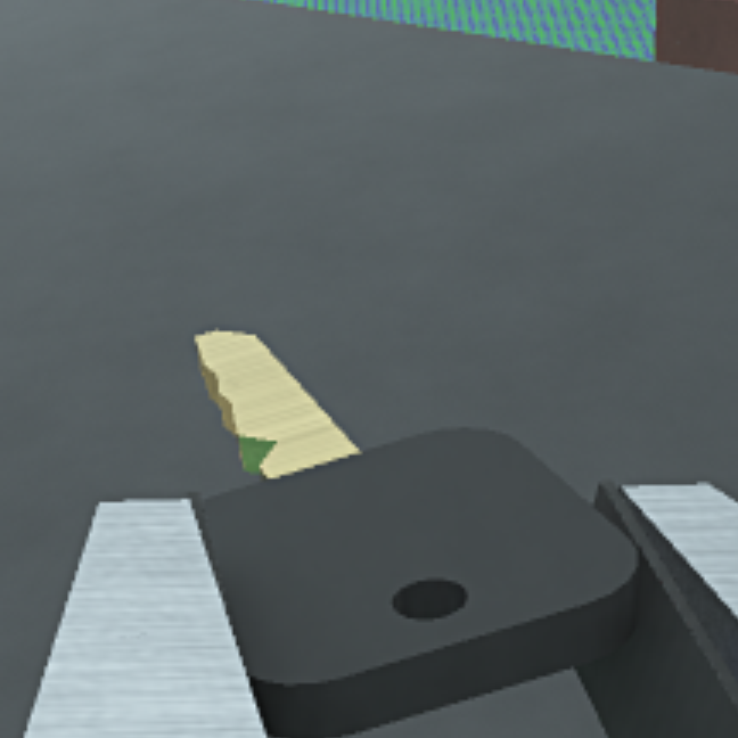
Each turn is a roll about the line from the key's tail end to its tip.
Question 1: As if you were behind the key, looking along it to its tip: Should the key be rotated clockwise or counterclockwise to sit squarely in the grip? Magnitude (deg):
Clockwise, 13.0°

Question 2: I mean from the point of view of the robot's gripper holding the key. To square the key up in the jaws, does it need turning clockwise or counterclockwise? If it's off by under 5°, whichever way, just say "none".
Clockwise

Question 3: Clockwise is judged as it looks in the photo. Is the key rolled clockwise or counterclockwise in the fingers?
Counterclockwise

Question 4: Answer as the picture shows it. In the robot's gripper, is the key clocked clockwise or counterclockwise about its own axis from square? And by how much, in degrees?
Counterclockwise, 13.0°
